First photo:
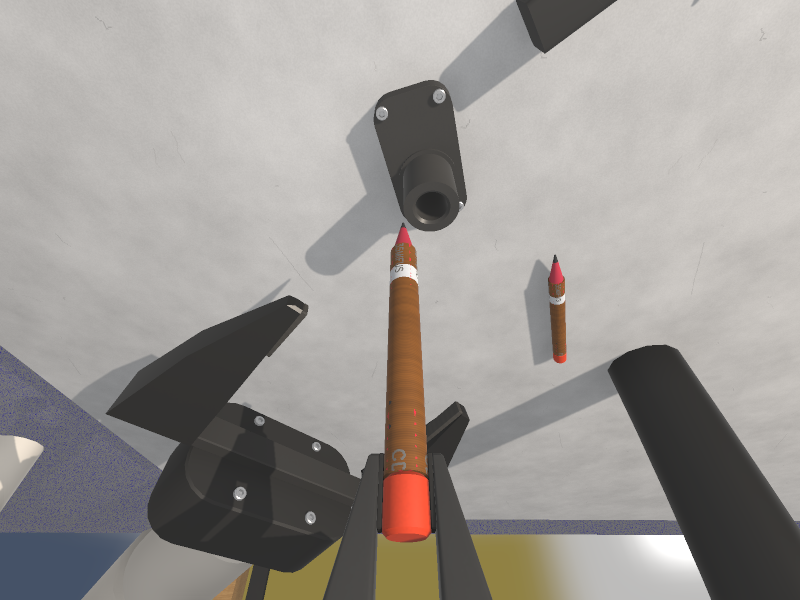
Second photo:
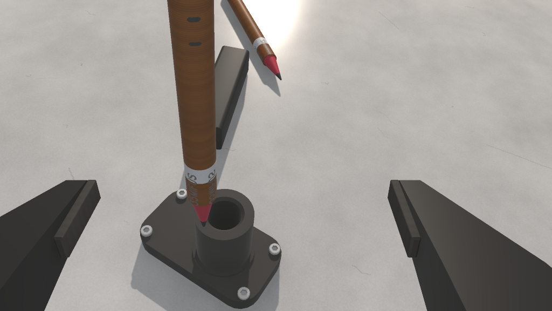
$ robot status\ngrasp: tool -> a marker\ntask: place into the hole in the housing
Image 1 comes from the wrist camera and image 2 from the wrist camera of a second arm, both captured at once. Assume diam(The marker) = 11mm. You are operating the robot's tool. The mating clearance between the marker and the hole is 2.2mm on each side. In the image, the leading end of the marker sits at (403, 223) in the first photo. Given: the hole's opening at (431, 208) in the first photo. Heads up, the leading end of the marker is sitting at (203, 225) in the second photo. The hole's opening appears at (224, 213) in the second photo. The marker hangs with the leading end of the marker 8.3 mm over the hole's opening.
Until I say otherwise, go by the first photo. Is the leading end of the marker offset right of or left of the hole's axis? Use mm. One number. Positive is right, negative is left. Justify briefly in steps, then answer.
Leading end at (403, 223), hole at (431, 208)
Gap along the axis ≈ 8.3 mm
Pushed straight in, it lands at (403, 214)
Its miss has a component of 28.7 px left
Scale that way ≈ 2.06 px/mm
Offset = 28.7 / 2.06 = 13.9 mm
=> -13.9

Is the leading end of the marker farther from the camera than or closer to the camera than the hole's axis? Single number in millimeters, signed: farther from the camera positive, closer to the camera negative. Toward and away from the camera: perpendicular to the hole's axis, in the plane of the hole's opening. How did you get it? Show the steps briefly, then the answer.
The first photo: leading end at (403, 223), hole at (431, 208)
The second photo: leading end at (203, 225), hole at (224, 213)
Let g be the gap along the axis, d the offset away from the first photo's camera, and s the offset to the right in the first photo
s ≈ -13.9 mm
In the first photo it looks 5.1 mm out along the axis: 0.51 g + 0.86 d + 0.07 s = 5.1
In the second photo it looks -5.0 mm out along the axis: 0.54 g - 0.6 d + 0.59 s = -5.0
Solving: g = 8.3 mm, d = 2.1 mm
=> 2.1

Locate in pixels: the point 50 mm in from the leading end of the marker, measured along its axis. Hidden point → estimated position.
(404, 298)

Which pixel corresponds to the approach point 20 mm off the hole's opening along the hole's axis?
(434, 231)

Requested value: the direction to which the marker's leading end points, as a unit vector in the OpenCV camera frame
[0.00, -0.71, 0.71]

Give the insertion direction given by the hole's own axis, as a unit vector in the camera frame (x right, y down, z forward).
[0.00, -0.71, 0.71]

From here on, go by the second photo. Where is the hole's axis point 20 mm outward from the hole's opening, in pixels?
(224, 187)

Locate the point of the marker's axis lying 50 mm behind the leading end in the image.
(199, 146)

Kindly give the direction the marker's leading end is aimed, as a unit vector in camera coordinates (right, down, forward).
[-0.09, 0.64, 0.76]

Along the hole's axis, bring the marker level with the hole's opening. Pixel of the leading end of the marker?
(204, 235)

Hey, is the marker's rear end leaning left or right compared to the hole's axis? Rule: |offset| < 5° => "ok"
ok

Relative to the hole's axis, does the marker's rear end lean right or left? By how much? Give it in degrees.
0°
